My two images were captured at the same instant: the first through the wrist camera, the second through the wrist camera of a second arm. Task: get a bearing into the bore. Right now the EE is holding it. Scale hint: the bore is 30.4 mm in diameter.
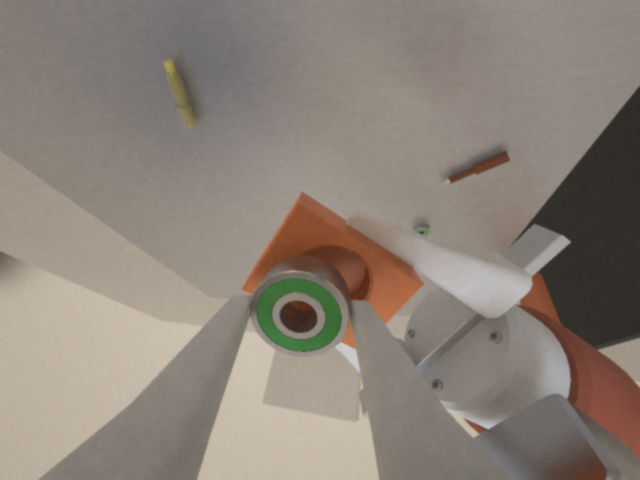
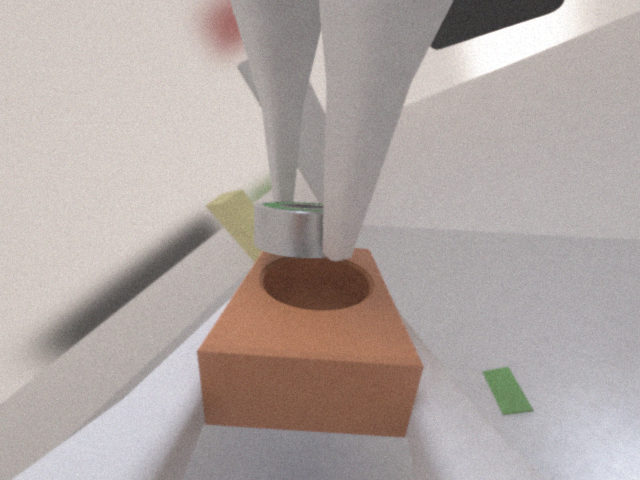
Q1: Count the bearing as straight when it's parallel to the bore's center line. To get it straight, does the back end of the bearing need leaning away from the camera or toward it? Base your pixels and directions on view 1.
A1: Away from the camera
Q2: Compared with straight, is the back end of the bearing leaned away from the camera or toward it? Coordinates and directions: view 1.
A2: Toward the camera
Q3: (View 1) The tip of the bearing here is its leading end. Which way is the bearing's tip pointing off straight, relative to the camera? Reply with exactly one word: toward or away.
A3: away
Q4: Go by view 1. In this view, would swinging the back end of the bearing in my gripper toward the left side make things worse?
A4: Yes
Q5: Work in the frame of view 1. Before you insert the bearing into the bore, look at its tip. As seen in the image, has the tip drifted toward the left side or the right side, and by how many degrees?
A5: The right side, 6 degrees
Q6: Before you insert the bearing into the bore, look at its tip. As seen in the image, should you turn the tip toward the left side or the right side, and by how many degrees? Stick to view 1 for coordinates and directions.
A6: The left side, 6 degrees
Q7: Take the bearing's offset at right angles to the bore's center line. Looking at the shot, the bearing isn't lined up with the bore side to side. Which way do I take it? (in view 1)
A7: Right
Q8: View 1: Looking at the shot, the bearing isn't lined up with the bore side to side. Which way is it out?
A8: Left
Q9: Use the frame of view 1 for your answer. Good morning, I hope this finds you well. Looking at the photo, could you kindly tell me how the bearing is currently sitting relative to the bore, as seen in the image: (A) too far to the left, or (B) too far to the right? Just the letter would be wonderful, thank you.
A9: A
